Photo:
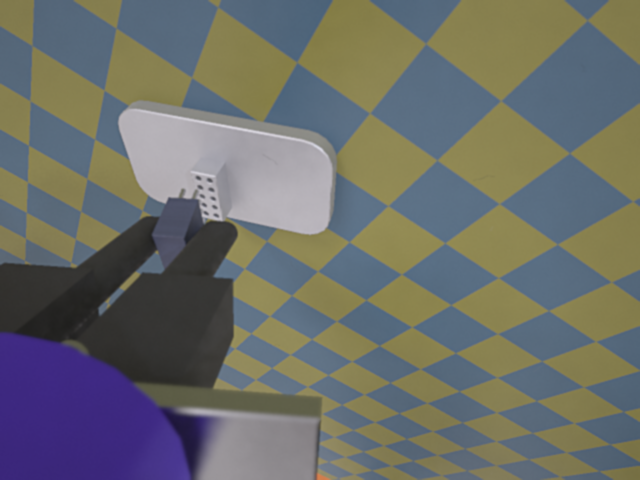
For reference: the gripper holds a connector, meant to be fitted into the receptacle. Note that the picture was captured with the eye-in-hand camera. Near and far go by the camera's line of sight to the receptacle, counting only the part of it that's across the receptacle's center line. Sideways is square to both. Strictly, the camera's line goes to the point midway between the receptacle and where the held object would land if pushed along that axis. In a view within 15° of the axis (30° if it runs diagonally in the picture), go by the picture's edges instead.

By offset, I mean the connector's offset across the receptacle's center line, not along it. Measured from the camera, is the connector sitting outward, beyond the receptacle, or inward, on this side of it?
Inward

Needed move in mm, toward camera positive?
-7.0 mm

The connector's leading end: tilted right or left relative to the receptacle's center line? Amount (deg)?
Left, 9.9°

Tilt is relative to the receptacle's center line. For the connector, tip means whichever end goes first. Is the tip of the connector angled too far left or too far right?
Too far left

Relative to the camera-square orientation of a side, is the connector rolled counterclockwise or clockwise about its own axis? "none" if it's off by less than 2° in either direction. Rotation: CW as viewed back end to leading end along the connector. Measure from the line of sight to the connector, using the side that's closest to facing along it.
Counterclockwise
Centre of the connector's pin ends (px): (194, 209)
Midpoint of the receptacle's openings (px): (207, 198)
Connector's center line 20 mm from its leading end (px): (181, 246)
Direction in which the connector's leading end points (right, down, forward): [0.06, -0.73, 0.68]
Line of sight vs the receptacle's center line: 50.3°
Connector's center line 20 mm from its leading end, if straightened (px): (170, 245)
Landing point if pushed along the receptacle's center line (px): (210, 187)
